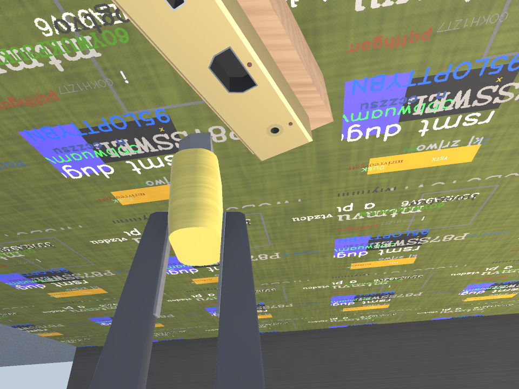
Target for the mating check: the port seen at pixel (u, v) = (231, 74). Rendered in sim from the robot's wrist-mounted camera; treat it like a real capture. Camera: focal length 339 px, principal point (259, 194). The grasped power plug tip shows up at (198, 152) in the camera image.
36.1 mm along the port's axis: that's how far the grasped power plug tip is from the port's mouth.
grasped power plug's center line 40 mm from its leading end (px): (197, 247)
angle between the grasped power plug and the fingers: 7 deg
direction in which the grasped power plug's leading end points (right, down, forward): [-0.10, -0.81, 0.58]
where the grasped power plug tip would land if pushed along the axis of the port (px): (203, 89)
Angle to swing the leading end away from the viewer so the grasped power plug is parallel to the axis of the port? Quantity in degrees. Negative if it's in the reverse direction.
-2
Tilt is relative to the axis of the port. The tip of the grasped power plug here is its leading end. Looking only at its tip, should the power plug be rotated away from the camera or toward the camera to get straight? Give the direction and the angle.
Toward the camera, 2°
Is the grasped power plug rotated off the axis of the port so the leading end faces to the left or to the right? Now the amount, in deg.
left, 3 deg
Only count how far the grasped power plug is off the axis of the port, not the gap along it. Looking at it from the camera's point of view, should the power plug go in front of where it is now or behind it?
front
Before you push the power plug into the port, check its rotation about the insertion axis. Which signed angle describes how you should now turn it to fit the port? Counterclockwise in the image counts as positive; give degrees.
+30°
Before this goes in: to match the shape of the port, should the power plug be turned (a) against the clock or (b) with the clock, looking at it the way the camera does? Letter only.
a
